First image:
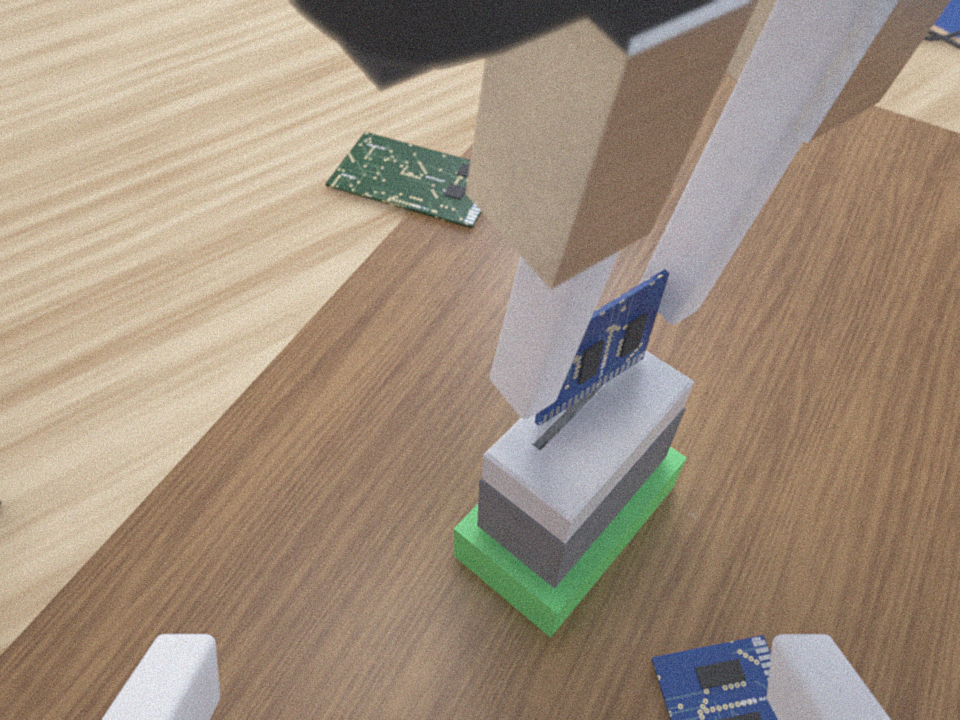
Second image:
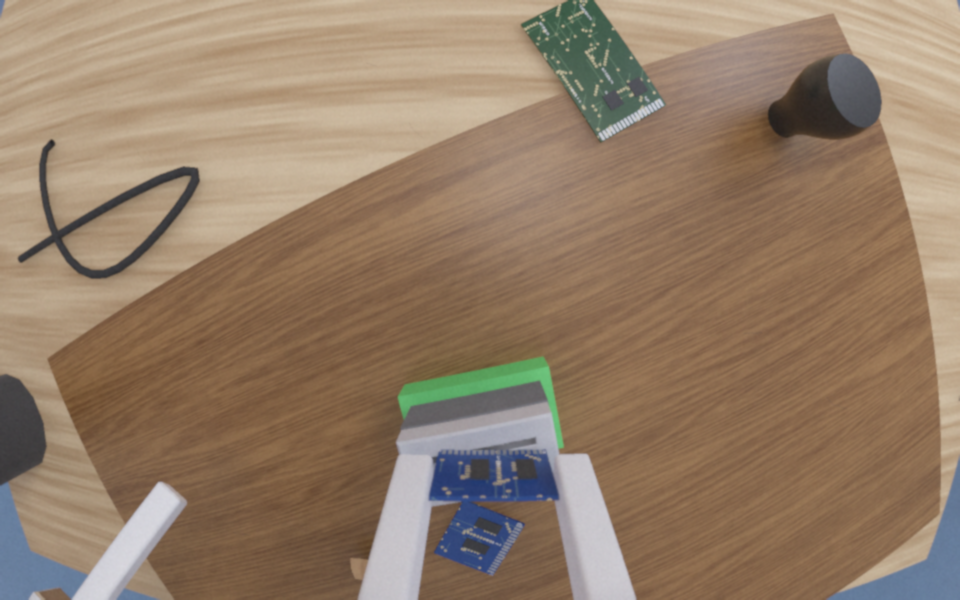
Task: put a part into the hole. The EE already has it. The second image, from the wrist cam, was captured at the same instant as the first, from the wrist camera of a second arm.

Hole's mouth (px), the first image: (581, 400)
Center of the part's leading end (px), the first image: (590, 390)
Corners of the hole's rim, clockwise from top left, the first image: (619, 355), (626, 360), (540, 450), (532, 444)
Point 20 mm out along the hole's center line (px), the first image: (591, 353)
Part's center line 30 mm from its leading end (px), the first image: (607, 314)
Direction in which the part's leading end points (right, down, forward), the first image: [-0.02, 0.60, 0.80]
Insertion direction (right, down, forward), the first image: [-0.02, 0.60, 0.80]
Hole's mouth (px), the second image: (482, 451)
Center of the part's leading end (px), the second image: (492, 451)
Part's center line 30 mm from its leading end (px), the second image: (493, 493)
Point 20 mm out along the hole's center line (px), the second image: (482, 477)
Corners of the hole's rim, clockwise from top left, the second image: (428, 458), (535, 437), (536, 444), (430, 464)
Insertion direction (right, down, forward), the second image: [0.00, -0.09, 1.00]
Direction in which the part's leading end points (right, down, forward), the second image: [0.00, -0.09, 1.00]
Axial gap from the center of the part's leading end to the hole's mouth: 1 mm
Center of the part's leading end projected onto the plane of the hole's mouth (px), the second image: (492, 450)
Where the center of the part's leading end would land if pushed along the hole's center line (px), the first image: (589, 392)
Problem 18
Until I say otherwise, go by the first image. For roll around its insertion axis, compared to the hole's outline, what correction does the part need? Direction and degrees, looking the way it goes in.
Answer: Counterclockwise 12°
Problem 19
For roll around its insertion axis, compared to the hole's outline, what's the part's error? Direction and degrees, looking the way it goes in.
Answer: Clockwise 12°
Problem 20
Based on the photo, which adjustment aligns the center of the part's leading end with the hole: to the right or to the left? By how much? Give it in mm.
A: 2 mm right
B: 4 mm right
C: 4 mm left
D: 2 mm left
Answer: D
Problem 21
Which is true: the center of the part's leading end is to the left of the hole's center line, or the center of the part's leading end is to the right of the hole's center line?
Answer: Right
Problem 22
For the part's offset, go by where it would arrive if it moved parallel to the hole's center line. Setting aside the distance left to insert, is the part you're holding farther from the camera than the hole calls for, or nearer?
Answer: Farther
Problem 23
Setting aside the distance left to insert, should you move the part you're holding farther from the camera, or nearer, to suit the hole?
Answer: Nearer
